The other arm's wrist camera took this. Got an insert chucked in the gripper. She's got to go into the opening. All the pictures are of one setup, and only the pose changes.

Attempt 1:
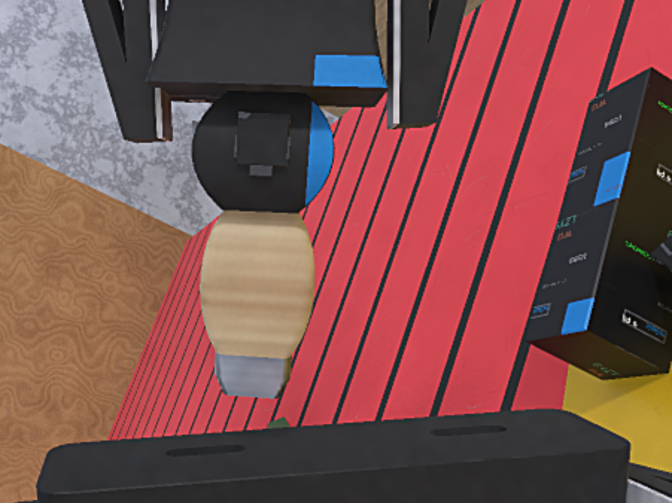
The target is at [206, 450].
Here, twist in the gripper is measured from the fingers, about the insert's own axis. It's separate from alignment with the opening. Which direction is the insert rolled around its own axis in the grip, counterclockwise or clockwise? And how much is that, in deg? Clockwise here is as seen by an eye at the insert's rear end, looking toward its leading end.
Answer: 0 degrees
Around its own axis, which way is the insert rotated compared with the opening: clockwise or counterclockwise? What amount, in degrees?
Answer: Clockwise, 13 degrees
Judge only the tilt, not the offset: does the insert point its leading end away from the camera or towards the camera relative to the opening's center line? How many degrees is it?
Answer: 0 degrees
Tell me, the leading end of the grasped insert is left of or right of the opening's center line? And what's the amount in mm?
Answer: Right, 7.1 mm
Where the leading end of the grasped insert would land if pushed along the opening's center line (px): [252, 447]
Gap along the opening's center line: 8.3 mm

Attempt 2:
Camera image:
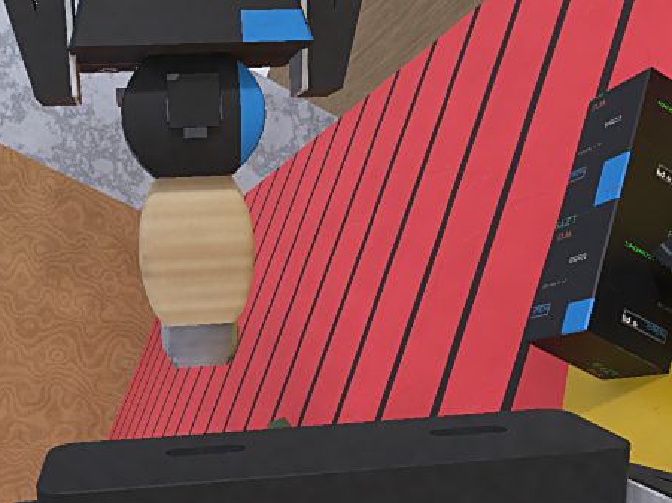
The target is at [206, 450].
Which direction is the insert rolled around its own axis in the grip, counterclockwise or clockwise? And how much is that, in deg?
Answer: 0 degrees
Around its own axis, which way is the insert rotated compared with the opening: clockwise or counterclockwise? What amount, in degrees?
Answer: 0 degrees
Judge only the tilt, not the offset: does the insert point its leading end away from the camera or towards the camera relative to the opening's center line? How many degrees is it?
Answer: 0 degrees
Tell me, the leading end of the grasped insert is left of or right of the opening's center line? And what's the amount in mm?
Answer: 0.0 mm
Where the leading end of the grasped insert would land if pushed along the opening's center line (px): [206, 450]
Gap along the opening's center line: 13.4 mm

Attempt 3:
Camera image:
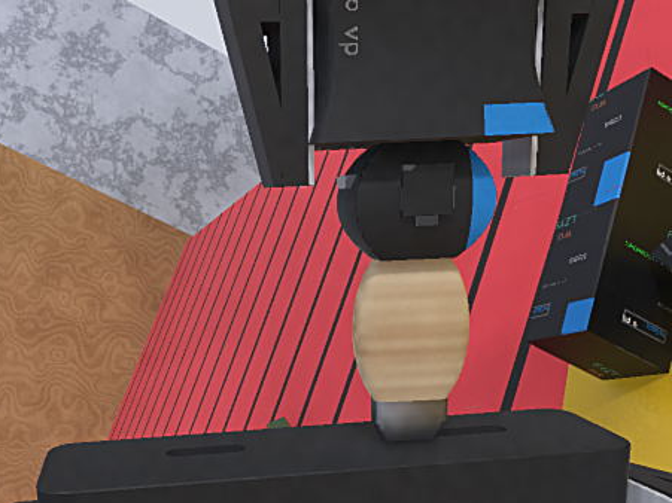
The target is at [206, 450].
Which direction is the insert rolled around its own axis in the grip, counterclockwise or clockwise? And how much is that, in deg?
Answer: Clockwise, 4 degrees
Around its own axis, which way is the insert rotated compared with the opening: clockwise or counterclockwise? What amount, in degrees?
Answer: Clockwise, 4 degrees
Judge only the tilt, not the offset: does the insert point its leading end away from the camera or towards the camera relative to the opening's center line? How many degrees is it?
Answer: 0 degrees
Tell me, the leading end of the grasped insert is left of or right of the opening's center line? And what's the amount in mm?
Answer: Right, 30.4 mm
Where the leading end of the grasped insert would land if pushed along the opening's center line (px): [408, 443]
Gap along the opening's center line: 0.9 mm
